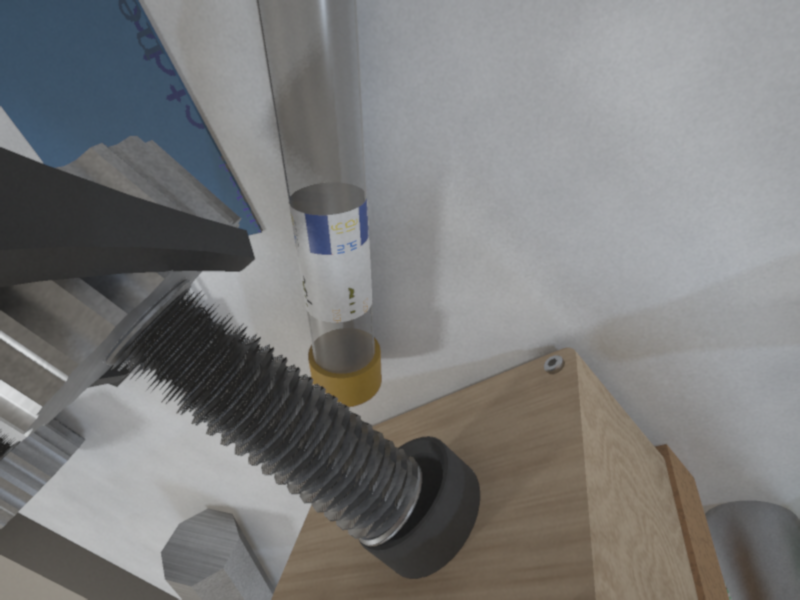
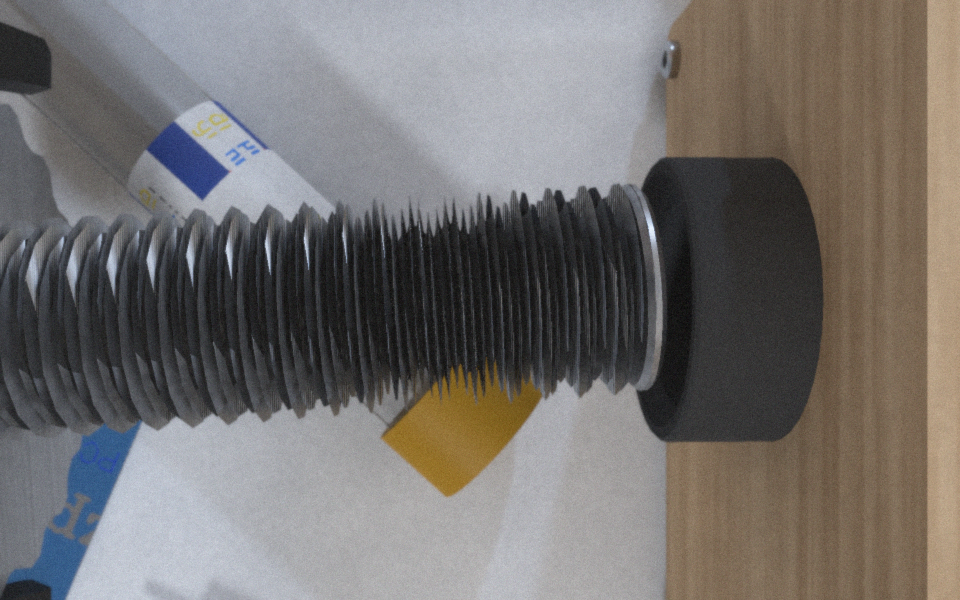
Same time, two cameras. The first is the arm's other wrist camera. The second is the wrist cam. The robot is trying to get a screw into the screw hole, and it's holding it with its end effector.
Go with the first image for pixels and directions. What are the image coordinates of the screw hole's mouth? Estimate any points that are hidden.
(400, 488)
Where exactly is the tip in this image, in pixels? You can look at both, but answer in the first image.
(390, 501)
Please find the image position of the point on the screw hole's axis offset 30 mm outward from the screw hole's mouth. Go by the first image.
(303, 406)
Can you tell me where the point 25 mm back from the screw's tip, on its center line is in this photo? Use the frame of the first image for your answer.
(300, 433)
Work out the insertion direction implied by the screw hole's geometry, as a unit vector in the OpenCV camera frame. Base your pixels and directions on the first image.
[0.66, 0.69, 0.31]
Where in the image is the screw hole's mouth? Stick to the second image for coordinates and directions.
(656, 299)
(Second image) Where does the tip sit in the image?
(641, 286)
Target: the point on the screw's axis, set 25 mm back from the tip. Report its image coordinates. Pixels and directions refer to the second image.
(373, 305)
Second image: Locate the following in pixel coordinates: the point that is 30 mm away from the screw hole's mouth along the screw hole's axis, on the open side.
(351, 299)
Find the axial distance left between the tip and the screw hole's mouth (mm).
2.6
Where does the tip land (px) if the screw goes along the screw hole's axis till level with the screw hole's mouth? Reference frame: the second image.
(669, 286)
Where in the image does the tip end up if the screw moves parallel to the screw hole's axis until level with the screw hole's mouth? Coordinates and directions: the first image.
(398, 508)
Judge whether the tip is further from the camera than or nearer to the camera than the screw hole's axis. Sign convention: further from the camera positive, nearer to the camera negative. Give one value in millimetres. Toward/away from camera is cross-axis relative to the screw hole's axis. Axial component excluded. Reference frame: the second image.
-4.8
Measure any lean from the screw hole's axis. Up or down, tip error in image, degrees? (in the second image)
Up 4°
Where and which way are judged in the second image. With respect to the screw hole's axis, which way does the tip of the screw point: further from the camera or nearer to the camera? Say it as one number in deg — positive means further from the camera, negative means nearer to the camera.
0
